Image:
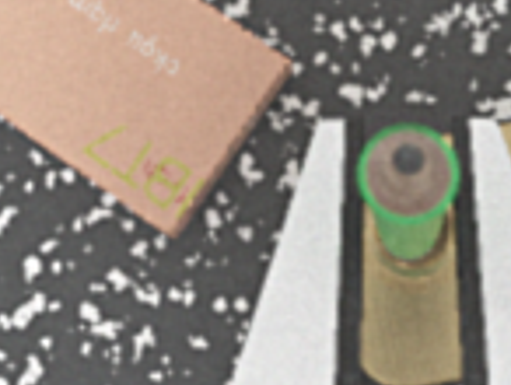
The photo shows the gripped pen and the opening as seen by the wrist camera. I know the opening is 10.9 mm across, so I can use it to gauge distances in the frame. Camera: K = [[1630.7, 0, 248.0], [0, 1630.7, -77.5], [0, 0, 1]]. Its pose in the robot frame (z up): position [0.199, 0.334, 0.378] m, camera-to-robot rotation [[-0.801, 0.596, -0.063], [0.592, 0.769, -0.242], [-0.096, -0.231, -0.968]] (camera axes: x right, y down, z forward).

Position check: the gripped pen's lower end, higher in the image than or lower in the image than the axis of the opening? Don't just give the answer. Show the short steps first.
Bottom at (407, 233), opening at (414, 227)
Gap along the axis ≈ 1.6 mm
Pushed straight in, it lands at (408, 233)
Its miss has a component of 6.0 px down in the image
Scale that way ≈ 6.72 px/mm
Offset = 6.0 / 6.72 = 0.9 mm
Answer: Lower
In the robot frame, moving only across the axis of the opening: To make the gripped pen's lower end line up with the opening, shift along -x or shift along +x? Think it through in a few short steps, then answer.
Move right ≈ 1.0 mm, along [-0.80, 0.59, 0.00]
Move down in the image ≈ -0.9 mm, along [0.59, 0.80, 0.00]
x: 1.0 × -0.8 + -0.9 × 0.59 = -1.3 mm
Answer: -x
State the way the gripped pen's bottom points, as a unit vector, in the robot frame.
[0.00, 0.00, -1.00]
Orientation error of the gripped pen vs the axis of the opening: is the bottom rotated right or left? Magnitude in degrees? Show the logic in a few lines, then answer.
Bottom at (407, 233)
50 mm back along its center line: (408, 215)
If it were straight, that would be at (407, 213)
The difference has a component of 0.7 px right
At about 8.33 px/mm, that's 0.7 / 8.33 = 0.1 mm
Its top leans asin(0.1 / 50) = 0° that way
Answer: 0°
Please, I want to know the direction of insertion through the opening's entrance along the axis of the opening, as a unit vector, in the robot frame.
[0.00, 0.00, -1.00]
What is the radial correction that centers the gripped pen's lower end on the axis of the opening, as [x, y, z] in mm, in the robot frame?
[-1.3, -0.2, 0.0]
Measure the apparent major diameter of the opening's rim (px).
74 px
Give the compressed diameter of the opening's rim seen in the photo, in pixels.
71 px
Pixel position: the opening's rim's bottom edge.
(415, 264)
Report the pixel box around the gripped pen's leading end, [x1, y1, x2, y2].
[387, 212, 428, 254]
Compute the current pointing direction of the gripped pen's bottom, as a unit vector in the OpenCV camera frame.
[0.09, 0.23, 0.97]
